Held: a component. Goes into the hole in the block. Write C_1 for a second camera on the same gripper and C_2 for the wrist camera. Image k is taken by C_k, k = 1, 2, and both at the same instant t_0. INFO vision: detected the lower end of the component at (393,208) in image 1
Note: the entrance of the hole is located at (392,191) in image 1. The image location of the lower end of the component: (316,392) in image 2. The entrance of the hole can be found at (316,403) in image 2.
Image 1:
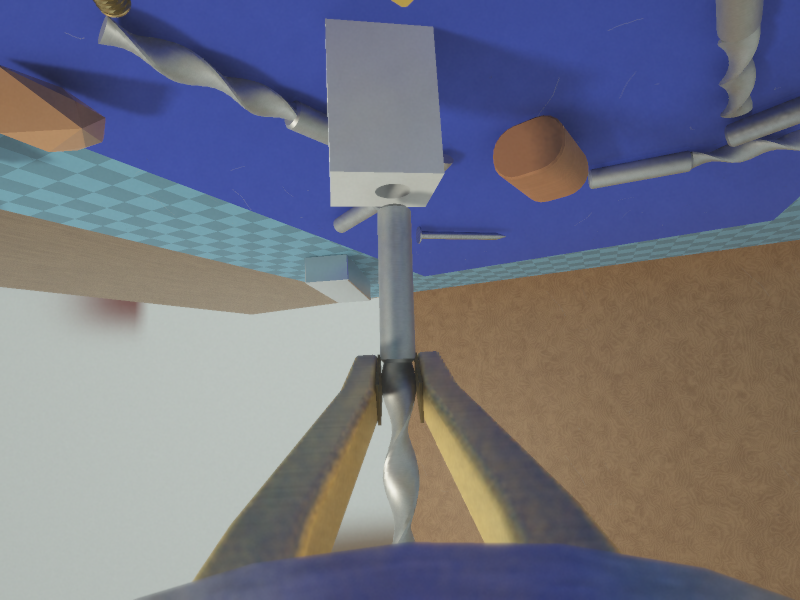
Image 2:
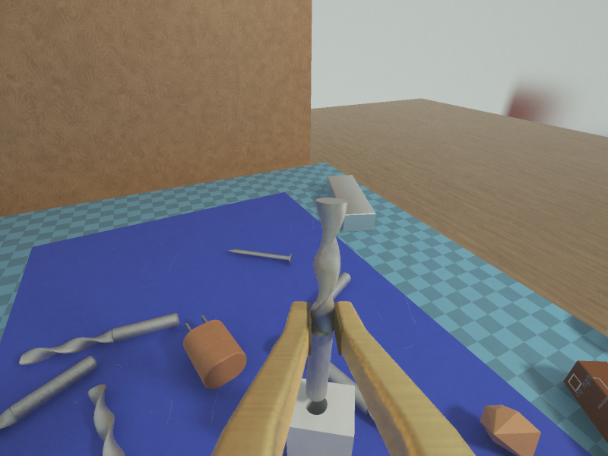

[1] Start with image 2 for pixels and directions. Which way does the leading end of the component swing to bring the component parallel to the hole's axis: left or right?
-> Right
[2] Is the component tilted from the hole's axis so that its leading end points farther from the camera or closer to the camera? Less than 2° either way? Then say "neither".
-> neither
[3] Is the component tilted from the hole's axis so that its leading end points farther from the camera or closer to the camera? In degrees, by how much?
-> 0°
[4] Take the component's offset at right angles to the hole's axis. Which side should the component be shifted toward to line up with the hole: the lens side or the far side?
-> the lens side
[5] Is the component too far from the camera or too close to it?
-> Too far from the camera, by 3.0 mm.
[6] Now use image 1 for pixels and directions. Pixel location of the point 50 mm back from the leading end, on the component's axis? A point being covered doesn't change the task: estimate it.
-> (398,372)
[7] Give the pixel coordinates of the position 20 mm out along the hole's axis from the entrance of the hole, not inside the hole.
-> (396,255)
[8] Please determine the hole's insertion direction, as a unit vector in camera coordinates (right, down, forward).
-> [-0.06, -0.99, 0.15]
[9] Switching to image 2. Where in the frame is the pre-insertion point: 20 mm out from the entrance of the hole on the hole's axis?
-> (317,378)
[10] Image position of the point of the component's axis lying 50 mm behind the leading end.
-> (322,320)
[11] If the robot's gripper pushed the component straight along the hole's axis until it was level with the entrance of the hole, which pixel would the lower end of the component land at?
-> (316,397)
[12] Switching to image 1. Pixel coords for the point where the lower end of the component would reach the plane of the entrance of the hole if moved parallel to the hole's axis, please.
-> (393,195)
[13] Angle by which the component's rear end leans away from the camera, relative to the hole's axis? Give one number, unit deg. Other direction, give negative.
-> 0
